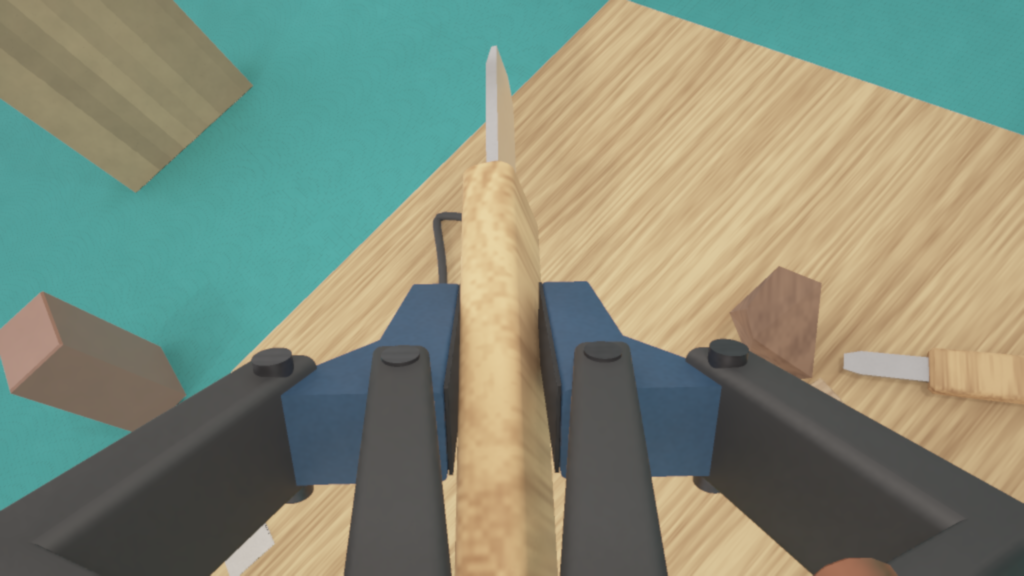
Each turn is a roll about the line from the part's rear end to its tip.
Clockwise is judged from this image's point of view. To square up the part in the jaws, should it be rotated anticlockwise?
no
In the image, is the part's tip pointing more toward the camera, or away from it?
away
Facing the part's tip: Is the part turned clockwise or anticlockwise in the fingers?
clockwise
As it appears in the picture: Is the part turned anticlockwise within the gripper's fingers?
yes
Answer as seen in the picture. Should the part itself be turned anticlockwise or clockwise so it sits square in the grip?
clockwise
